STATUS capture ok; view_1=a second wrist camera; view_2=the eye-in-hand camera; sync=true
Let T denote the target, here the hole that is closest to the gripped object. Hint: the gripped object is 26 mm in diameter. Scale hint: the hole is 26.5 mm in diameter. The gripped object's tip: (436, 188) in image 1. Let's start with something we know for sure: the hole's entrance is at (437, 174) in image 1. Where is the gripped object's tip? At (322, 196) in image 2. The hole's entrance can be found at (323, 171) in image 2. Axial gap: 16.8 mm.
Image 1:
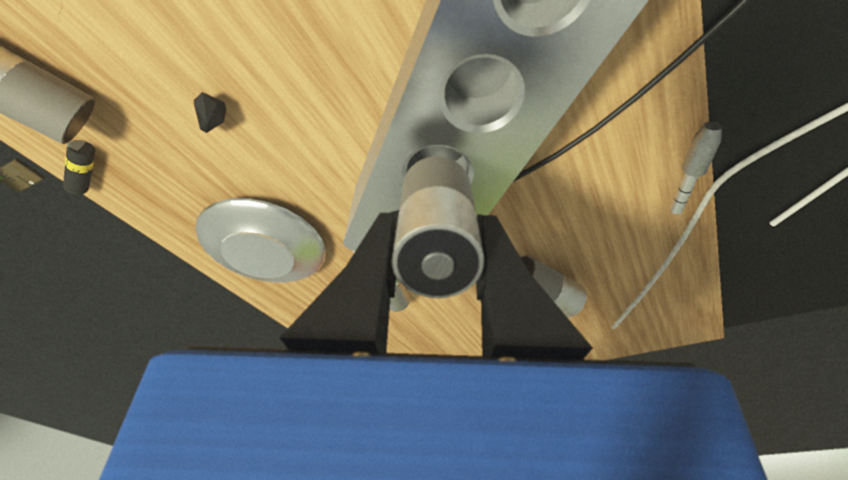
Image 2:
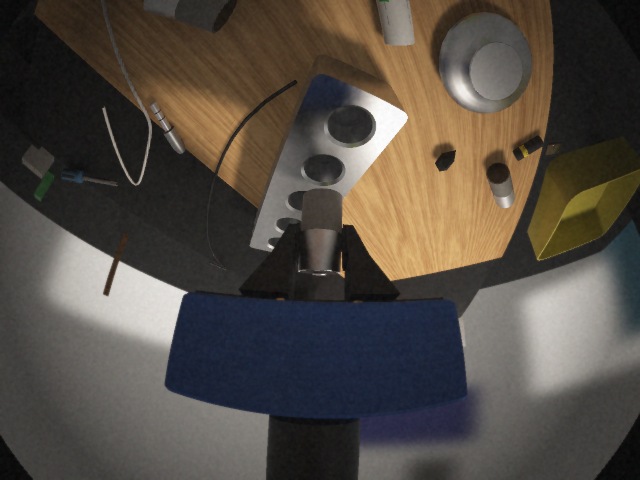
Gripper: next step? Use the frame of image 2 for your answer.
Tilt the gripped object's back end 16° toward the camera, pivoting on its leading end. Shift the gripped object 7.3 mm toward the camera. Then slide it straight in.
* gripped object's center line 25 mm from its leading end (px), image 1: (437, 220)
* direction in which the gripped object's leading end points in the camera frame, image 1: [0.02, -0.54, 0.84]
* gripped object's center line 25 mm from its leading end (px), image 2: (321, 232)
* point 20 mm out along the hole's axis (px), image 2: (322, 192)
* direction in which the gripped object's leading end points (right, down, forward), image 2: [0.05, -0.97, 0.24]
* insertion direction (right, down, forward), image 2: [0.04, -0.87, 0.49]
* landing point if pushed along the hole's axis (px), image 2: (323, 178)
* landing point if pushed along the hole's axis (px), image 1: (437, 160)
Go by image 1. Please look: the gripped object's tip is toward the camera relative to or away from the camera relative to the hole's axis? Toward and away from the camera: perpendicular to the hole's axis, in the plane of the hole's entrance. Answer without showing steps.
toward
